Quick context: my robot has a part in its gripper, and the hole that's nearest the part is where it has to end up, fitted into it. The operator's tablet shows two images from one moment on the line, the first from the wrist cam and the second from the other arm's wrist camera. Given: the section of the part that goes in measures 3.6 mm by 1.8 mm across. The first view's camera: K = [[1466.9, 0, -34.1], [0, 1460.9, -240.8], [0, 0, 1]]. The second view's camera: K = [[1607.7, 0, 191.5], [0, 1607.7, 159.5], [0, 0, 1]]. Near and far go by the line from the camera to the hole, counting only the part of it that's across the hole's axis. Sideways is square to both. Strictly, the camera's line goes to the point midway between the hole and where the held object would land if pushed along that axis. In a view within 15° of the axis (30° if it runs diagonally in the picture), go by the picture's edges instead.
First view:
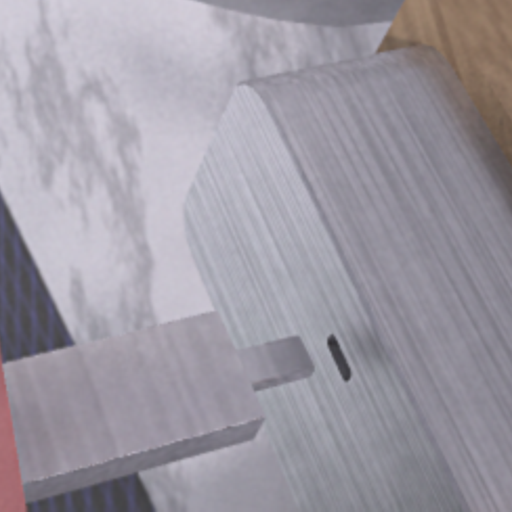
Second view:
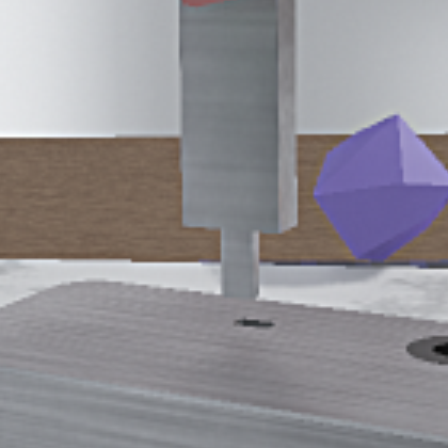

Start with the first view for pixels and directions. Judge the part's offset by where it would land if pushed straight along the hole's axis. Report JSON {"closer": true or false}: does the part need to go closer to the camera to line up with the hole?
{"closer": true}
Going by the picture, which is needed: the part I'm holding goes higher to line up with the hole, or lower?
lower
